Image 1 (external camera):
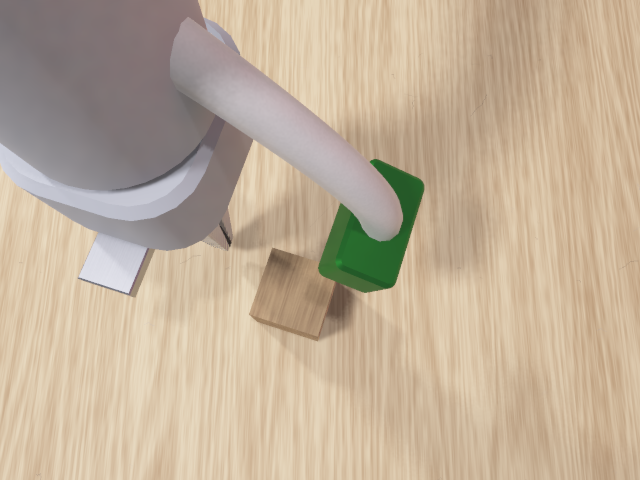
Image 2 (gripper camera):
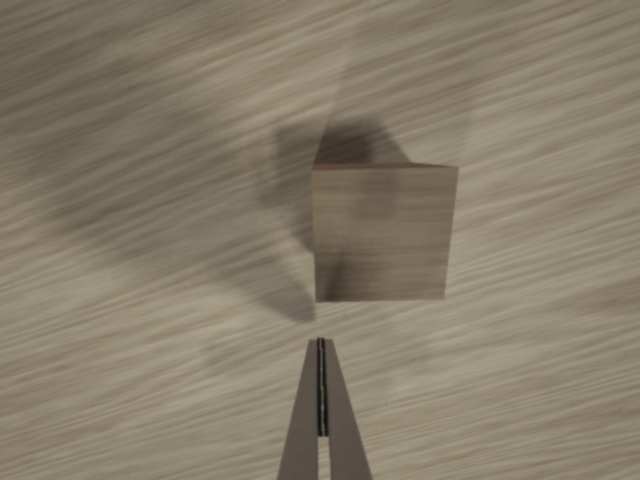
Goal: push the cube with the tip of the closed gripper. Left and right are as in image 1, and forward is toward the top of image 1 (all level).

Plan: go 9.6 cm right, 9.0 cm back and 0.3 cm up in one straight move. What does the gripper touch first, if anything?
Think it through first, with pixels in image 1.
Path of the gripper's tip: [222, 242] to [400, 411]
Height above the table: 1.6 cm to 1.9 cm
After 2.8 cm, a finger hits the cube at [260, 282].
Answer: The cube
